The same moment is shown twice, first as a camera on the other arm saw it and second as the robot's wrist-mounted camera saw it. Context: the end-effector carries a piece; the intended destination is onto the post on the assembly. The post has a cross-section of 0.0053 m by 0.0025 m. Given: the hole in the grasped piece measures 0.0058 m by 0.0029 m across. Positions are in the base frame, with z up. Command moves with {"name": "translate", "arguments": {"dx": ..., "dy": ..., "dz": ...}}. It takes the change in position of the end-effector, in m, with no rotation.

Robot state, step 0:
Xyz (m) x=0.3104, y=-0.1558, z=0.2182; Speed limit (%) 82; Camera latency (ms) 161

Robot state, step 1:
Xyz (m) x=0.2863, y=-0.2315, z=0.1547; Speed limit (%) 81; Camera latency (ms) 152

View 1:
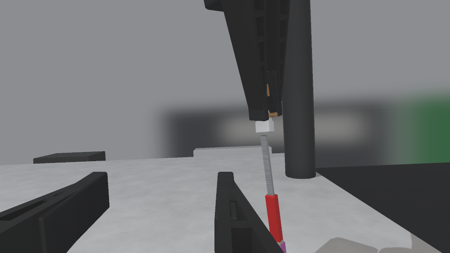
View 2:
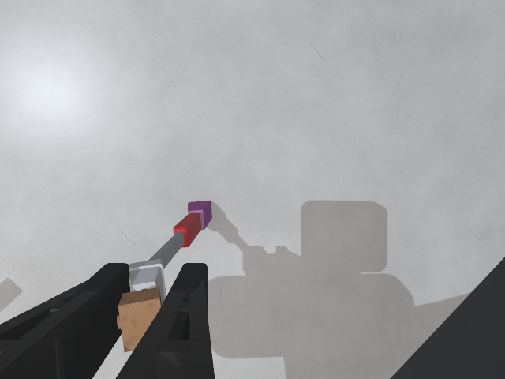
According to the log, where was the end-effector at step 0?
x=0.3104, y=-0.1558, z=0.2182
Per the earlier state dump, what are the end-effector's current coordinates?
x=0.2863, y=-0.2315, z=0.1547
